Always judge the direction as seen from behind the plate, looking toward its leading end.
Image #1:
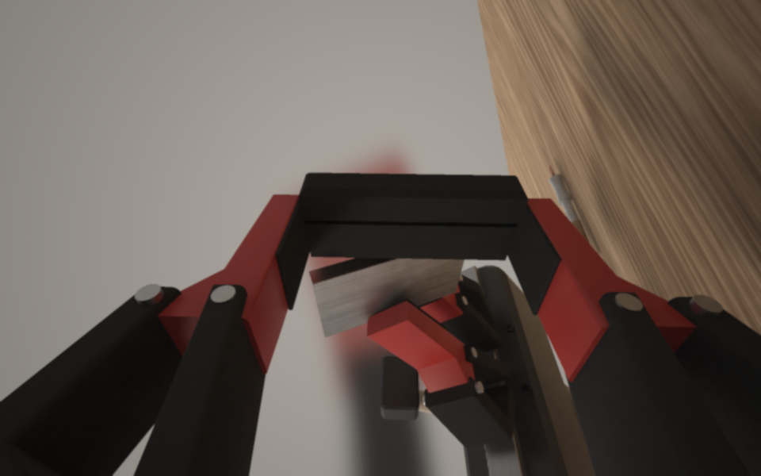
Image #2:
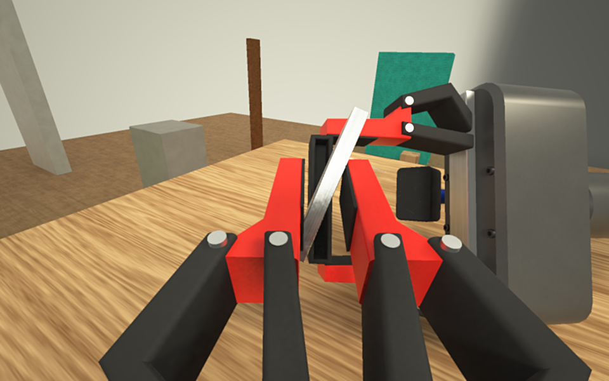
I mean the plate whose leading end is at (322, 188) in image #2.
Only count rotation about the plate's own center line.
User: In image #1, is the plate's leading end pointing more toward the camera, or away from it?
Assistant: toward

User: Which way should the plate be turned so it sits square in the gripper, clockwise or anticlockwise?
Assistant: anticlockwise

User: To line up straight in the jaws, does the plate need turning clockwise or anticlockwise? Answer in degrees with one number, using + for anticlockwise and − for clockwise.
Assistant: 22.7
